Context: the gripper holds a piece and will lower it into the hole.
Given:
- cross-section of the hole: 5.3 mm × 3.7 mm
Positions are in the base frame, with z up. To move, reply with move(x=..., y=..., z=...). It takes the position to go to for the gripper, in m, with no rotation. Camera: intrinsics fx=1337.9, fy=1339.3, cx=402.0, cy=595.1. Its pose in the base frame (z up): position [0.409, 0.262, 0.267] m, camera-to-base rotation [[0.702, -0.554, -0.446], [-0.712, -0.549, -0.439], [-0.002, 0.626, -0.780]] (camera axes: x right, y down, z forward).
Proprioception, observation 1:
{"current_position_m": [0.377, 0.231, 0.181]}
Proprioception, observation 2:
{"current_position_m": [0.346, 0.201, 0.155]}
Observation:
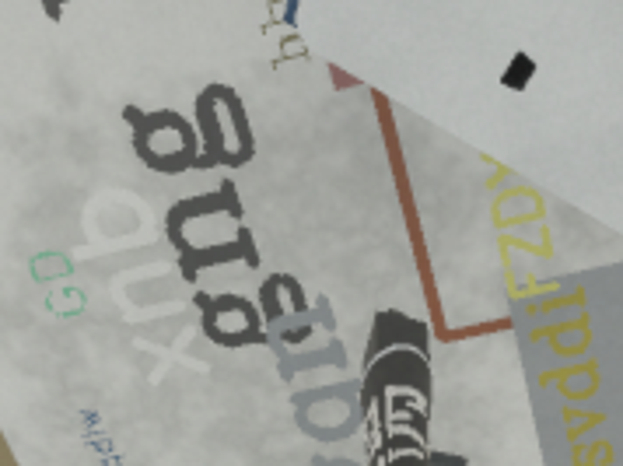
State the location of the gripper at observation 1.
[0.377, 0.231, 0.181]
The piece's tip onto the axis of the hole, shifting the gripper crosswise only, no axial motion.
move(x=0.378, y=0.208, z=0.155)
